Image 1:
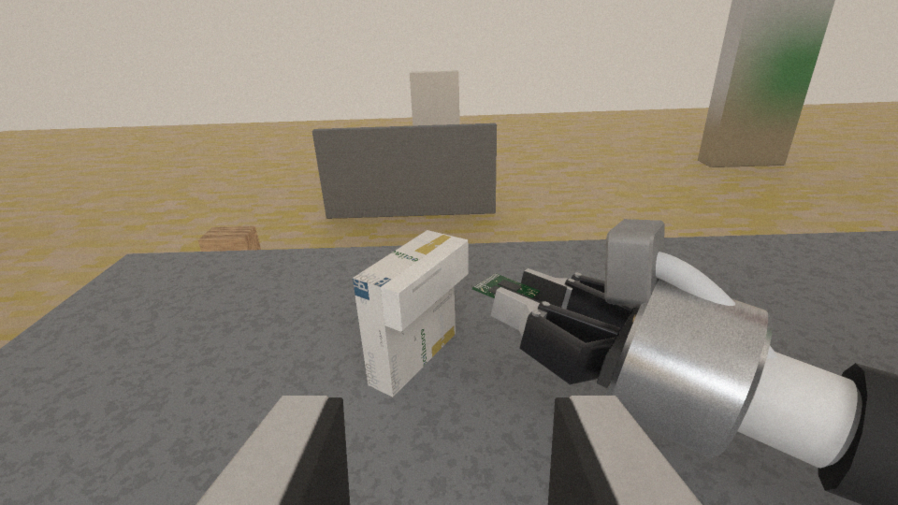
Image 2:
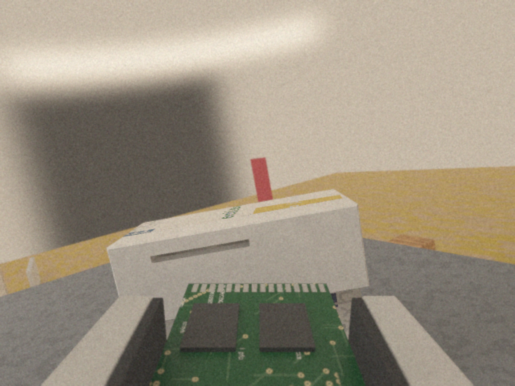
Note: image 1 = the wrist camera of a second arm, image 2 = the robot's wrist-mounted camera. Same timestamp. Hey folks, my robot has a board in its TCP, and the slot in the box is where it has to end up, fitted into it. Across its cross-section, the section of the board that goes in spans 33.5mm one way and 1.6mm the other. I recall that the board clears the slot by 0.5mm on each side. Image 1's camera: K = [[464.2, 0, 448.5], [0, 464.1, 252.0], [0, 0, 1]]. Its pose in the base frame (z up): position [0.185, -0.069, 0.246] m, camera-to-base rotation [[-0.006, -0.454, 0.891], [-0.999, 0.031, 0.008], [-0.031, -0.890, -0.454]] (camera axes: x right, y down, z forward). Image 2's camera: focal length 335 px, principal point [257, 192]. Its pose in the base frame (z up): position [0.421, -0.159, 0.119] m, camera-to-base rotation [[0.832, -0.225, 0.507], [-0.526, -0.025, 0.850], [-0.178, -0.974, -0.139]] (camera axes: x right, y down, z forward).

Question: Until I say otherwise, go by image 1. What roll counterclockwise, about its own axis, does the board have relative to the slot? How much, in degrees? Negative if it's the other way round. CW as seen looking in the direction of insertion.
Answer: -10
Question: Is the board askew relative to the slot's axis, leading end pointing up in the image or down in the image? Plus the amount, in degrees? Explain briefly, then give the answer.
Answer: Leading end at [484, 280]
10 mm back along its center line: [497, 286]
If it were straight, that would be at [497, 284]
The difference has a component of 1.6 px down in the image
At about 1.5 px/mm, that's 1.6 / 1.5 = 1.1 mm
Its rear end leans asin(1.1 / 10) = 6° that way, so its leading end points up in the image
=> 6° up
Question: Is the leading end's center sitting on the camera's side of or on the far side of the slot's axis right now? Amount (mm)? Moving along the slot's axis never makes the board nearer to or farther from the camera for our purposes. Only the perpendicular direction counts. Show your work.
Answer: Image 1: leading end at [484, 280], slot at [427, 279]
Image 2: leading end at [257, 285], slot at [200, 251]
Let g be the gap along the axis, d the offset away from image 1's camera, and s the offset downward in image 1
s ≈ -10.1 mm
In image 1 it looks 36.9 mm out along the axis: 0.86 g + 0.51 d + 0.01 s = 36.9
In image 2 it looks 16.3 mm across the axis (right is positive): 1.0 d + 0.08 s = 16.3
Solving: g = 32.9 mm, d = 17.1 mm
=> 17.1 mm to the far side
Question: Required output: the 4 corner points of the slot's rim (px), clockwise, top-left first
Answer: [412, 289], [441, 267], [441, 270], [412, 293]
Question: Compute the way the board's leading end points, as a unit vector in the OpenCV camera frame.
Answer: [-0.83, -0.33, 0.44]
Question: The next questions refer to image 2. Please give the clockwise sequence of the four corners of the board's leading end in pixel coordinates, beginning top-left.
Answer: [188, 282], [326, 282], [325, 288], [189, 288]
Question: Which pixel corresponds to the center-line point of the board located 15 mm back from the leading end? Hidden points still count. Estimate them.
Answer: [257, 325]
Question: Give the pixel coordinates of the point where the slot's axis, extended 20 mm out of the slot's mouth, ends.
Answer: [187, 273]
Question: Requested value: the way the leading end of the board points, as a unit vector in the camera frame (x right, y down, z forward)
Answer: [0.00, -0.26, 0.97]
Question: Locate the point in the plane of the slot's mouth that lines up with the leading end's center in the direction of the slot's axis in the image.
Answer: [257, 245]
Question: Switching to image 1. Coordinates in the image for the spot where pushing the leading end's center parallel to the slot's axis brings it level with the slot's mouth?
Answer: [443, 269]
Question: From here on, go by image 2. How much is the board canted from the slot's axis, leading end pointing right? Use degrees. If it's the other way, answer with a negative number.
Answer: -2
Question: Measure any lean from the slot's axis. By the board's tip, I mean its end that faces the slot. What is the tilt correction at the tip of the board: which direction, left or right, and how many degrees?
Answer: Right, 2°
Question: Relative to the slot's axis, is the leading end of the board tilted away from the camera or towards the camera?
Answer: towards
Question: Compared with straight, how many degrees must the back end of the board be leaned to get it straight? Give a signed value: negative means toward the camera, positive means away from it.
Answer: -6°
